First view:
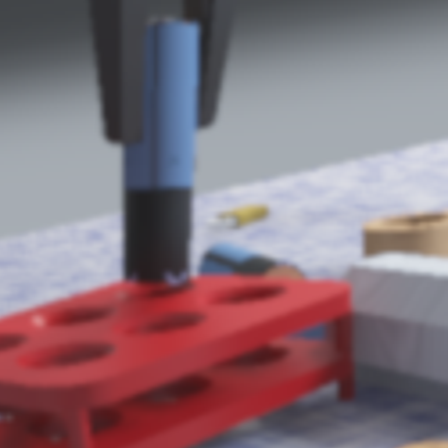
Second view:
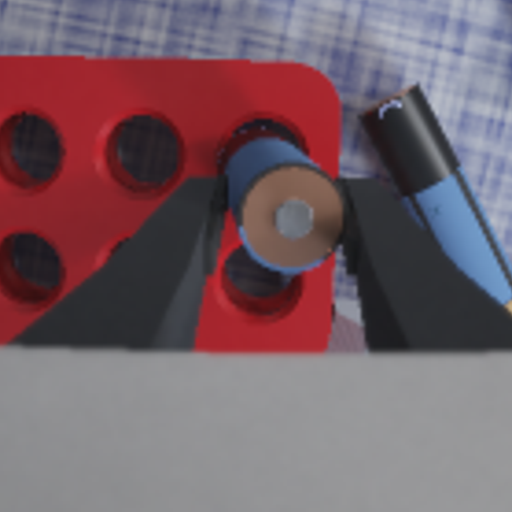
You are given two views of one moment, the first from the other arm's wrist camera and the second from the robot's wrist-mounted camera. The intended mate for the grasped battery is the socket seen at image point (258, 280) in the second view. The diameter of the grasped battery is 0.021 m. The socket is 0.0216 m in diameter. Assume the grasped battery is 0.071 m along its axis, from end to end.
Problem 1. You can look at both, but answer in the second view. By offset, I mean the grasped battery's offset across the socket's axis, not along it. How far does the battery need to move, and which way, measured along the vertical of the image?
31.6 mm toward the bottom
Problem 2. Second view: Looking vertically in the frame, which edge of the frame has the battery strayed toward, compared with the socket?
The top edge
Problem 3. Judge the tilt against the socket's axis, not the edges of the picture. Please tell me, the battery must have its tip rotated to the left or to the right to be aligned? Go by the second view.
To the right.
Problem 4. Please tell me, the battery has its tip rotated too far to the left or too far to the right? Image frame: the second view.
Too far to the left.
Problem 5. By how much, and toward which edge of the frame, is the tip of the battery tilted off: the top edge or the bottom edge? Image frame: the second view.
2° toward the top edge
